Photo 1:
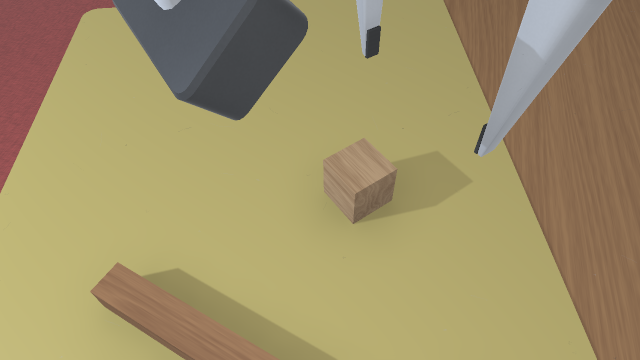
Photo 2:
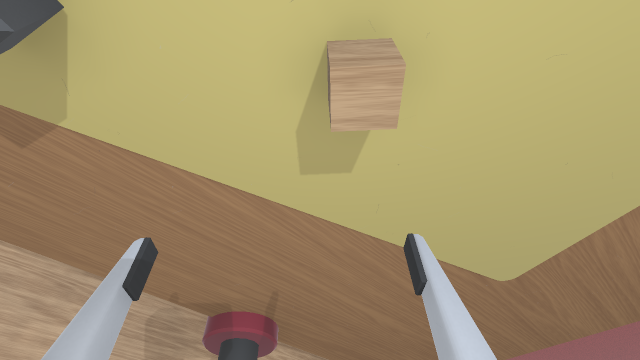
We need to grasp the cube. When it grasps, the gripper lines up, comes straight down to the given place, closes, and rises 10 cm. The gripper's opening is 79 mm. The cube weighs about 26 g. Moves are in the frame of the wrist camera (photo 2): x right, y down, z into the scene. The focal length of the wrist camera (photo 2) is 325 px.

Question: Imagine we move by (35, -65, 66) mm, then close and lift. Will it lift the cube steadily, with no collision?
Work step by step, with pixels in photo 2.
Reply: Open fingertips: (287, 92) and (438, 91)
Their height above the table: 26 mm
Way in: clear.
The fingers overlap it by 10 mm from their tips.
Width at the pads: 35 mm
Once gripped, the pads press on it head-on.
Weight: about 26 g
Center of mass: (361, 84), 1 mm horizontally from the middle of where it's gripped
The pads can hold that.
Answer: Yes

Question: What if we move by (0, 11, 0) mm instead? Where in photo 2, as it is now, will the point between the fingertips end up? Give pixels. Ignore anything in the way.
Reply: (280, 276)
